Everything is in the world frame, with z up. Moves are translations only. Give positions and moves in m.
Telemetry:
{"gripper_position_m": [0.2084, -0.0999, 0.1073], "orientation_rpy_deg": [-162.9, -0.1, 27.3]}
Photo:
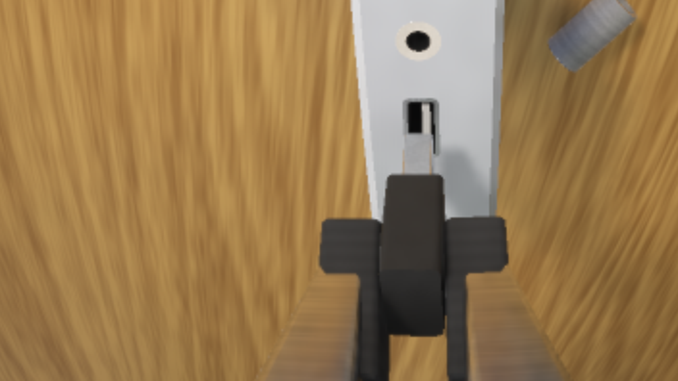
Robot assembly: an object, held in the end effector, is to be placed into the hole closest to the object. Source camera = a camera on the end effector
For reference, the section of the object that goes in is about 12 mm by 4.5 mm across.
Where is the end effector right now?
[0.2084, -0.0999, 0.1073]

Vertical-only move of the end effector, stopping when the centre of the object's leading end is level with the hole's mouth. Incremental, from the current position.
[0.0000, 0.0000, -0.0083]

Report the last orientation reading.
[-162.9, -0.1, 27.3]
